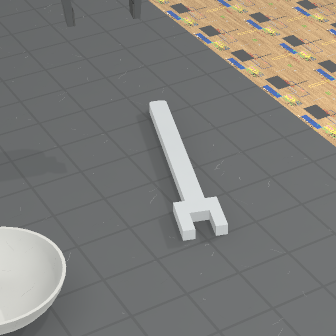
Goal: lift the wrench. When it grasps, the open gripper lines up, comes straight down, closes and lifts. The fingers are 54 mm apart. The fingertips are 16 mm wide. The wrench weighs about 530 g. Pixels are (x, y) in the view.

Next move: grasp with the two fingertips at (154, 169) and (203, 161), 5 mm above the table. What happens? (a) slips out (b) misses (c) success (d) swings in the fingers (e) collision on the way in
c
